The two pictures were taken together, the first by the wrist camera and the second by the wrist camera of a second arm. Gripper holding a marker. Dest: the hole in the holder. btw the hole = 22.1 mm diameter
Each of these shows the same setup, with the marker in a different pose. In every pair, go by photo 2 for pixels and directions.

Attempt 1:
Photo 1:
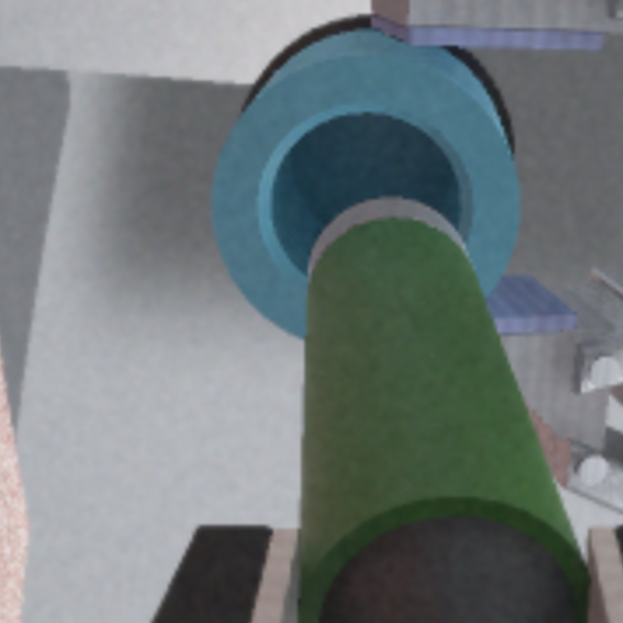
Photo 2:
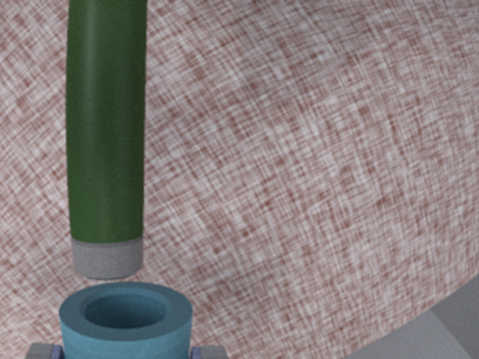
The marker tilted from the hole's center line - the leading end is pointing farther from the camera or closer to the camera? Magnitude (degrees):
4.2° farther

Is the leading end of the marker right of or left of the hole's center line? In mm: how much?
4 mm left
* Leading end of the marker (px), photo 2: (108, 267)
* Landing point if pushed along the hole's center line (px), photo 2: (110, 310)
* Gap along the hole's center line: 12 mm

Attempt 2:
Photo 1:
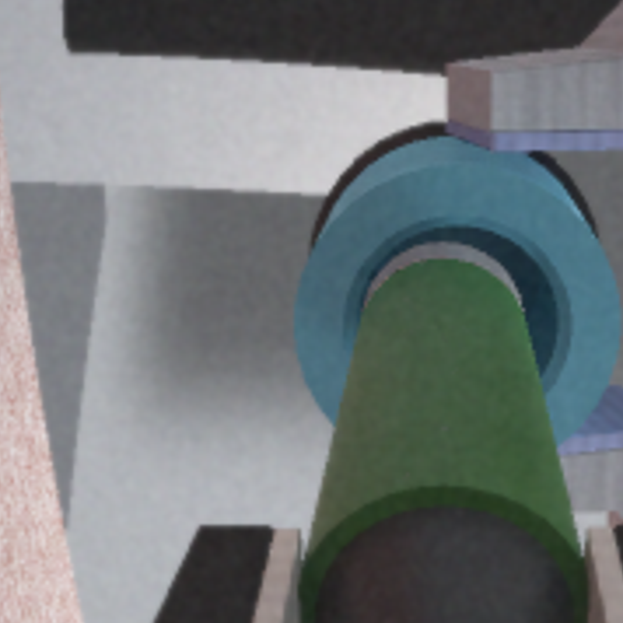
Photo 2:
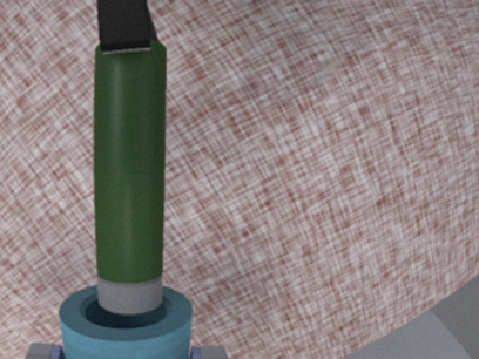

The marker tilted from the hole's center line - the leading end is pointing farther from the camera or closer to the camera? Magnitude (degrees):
0.0°

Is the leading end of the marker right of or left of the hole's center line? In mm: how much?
1 mm right
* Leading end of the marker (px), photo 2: (130, 302)
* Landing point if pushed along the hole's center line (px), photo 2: (130, 303)
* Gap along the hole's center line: 0 mm

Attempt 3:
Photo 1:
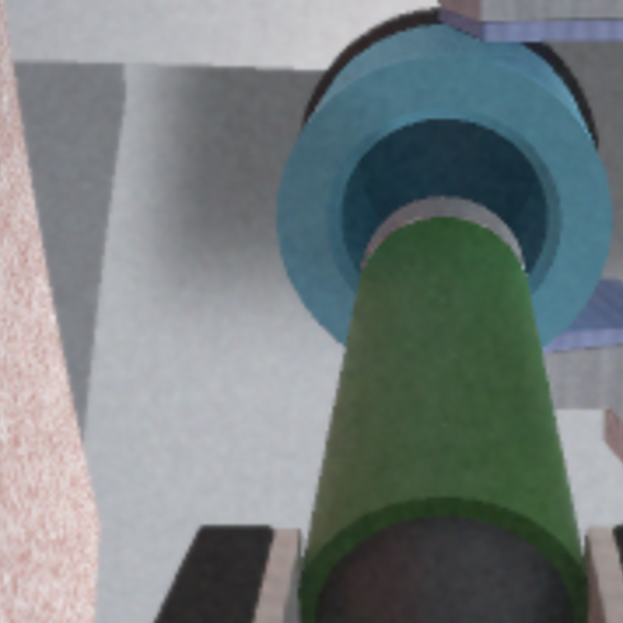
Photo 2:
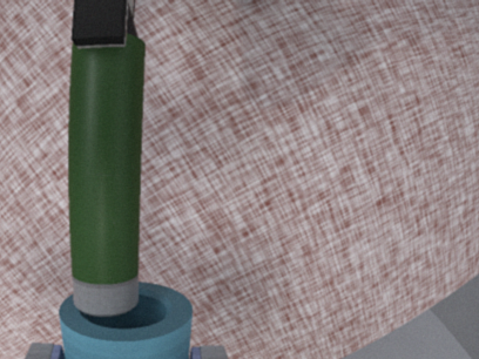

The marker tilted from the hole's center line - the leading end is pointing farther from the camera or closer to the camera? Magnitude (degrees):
1.2° farther

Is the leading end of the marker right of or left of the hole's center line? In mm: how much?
5 mm left
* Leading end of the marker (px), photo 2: (106, 303)
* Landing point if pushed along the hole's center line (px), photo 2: (106, 305)
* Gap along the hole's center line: 1 mm

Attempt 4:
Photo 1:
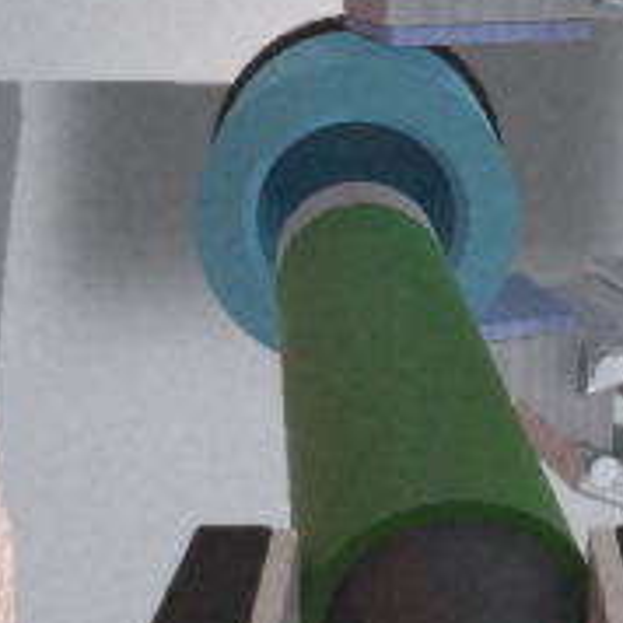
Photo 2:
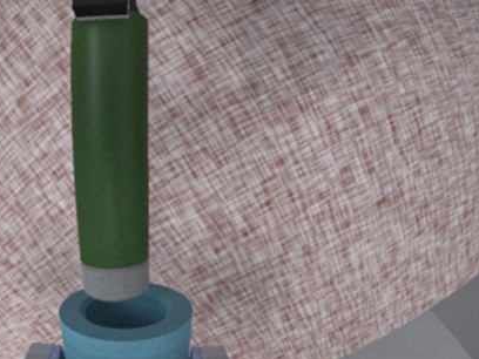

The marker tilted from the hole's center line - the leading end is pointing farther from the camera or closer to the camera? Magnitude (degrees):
4.3° farther

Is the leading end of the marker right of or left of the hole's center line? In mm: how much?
2 mm left
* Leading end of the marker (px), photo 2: (116, 287)
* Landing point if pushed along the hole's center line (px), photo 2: (117, 305)
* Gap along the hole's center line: 5 mm

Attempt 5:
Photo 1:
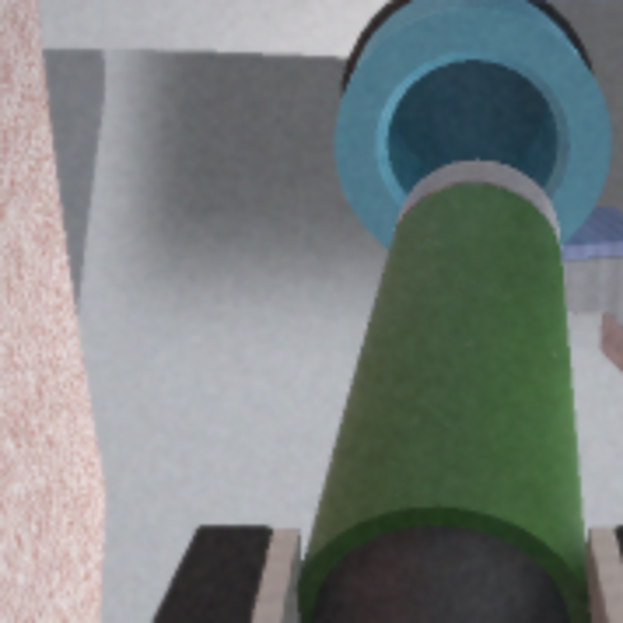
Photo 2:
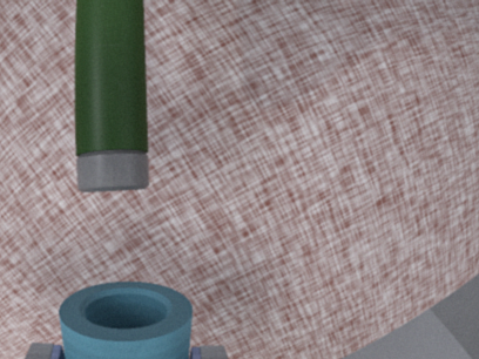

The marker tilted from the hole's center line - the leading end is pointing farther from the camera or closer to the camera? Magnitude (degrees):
3.6° closer

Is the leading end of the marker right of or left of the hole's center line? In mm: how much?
2 mm left
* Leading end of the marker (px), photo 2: (113, 190)
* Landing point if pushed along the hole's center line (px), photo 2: (116, 305)
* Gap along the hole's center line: 30 mm
